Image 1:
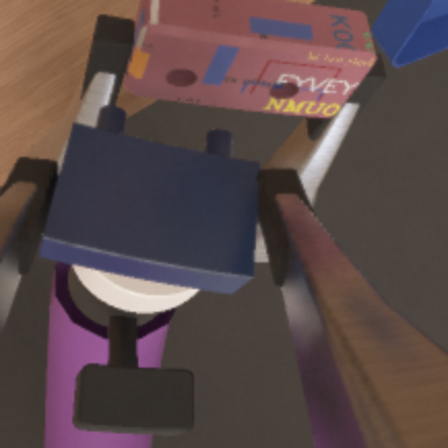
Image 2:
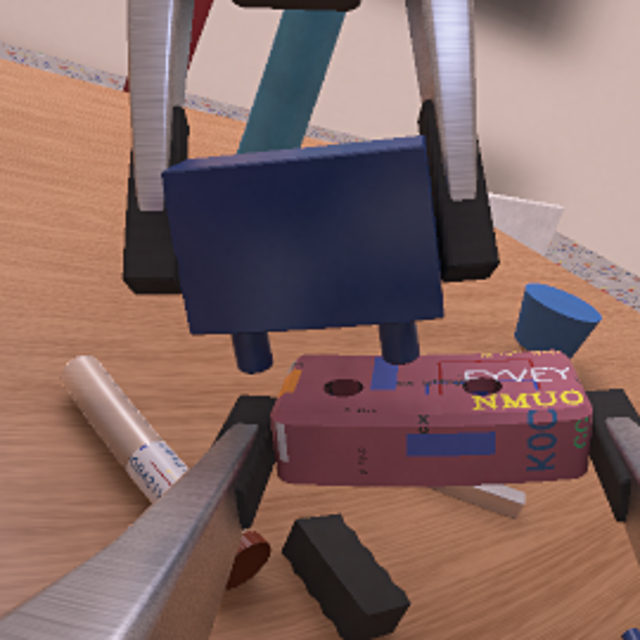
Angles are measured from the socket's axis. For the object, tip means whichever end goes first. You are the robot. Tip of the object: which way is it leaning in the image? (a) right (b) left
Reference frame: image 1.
a
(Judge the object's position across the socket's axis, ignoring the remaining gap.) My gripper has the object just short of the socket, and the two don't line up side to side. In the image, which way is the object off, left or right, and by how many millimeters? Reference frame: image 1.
Left, 17.3 mm
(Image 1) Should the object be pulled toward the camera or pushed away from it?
pulled
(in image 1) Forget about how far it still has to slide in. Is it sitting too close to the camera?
No
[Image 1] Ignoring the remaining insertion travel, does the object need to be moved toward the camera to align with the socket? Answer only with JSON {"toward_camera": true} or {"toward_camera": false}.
{"toward_camera": true}
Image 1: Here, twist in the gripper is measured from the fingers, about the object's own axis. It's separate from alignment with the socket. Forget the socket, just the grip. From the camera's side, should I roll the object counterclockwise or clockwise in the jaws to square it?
counterclockwise
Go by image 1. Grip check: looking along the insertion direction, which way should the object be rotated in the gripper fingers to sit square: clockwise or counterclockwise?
Counterclockwise
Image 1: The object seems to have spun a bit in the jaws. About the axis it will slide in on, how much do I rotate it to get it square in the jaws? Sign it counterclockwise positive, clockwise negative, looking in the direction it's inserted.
11°
